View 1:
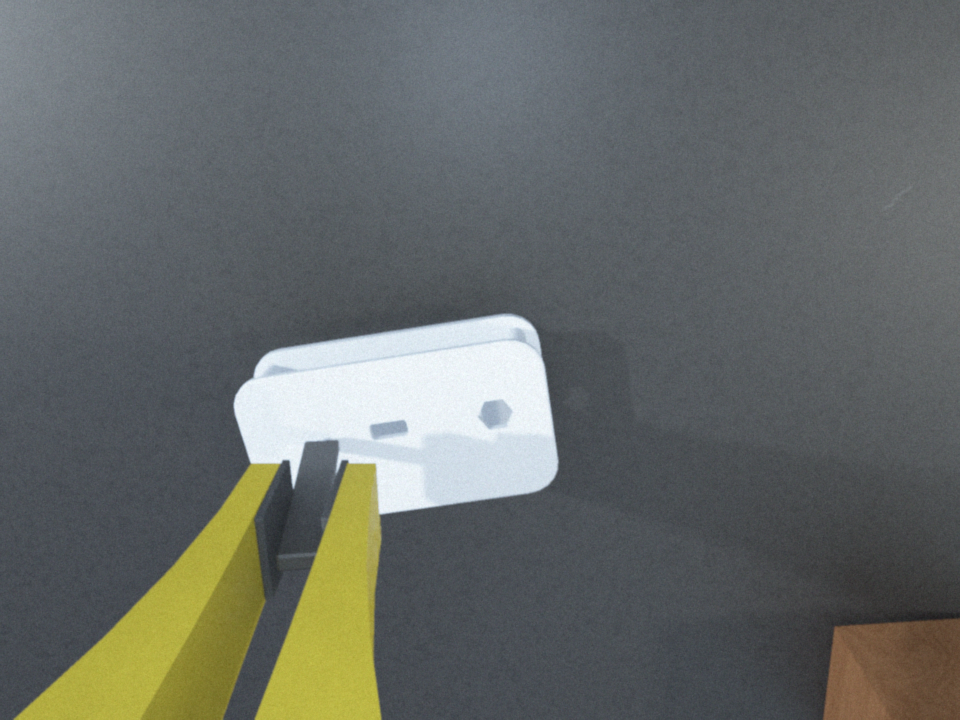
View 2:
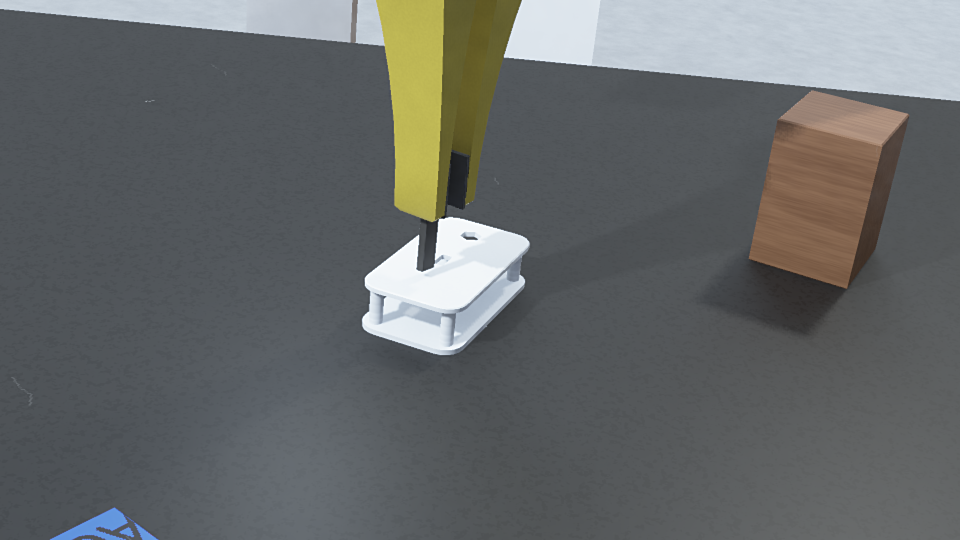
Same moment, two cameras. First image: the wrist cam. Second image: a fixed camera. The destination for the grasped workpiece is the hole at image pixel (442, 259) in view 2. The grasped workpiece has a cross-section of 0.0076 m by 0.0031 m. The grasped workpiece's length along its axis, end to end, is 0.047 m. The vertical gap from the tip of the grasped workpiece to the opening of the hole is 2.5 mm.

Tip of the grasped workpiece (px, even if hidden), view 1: (322, 446)
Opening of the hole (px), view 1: (389, 430)
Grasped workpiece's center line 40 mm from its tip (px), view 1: (304, 541)
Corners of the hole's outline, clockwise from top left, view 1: (368, 425), (405, 419), (409, 435), (372, 441)
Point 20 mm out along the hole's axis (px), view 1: (377, 476)
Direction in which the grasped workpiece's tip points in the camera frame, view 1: [-0.12, -0.31, 0.94]
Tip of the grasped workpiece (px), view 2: (425, 269)
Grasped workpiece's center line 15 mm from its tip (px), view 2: (428, 229)
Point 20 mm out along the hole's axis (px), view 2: (447, 209)
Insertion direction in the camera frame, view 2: [-0.10, 0.89, 0.45]
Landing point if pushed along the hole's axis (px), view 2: (424, 275)
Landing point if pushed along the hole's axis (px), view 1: (324, 440)

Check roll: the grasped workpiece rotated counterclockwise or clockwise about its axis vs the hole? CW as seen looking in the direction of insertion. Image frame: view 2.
Clockwise

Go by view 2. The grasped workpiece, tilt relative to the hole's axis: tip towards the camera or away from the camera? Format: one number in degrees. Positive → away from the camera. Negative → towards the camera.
-8

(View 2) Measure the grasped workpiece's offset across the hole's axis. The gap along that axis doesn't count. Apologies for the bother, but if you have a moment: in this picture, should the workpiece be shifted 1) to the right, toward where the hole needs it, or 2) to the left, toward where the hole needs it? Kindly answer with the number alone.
1

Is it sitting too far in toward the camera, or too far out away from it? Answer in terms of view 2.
Too far in toward the camera

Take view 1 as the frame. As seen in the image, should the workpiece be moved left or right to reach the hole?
Right

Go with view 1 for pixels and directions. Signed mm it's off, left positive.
13 mm

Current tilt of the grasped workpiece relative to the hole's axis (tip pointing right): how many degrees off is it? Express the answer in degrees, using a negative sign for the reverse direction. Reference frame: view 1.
-5

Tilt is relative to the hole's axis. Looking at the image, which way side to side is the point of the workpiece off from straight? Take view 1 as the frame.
Left
